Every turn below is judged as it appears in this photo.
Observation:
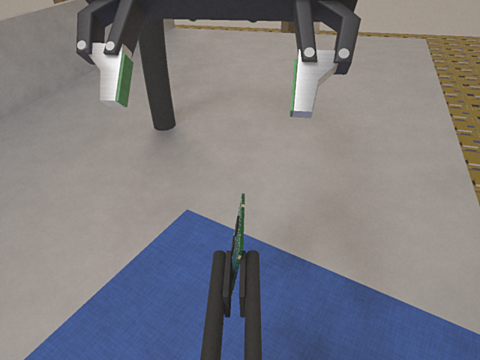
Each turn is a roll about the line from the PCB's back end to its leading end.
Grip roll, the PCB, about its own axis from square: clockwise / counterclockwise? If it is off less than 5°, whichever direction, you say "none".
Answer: Clockwise
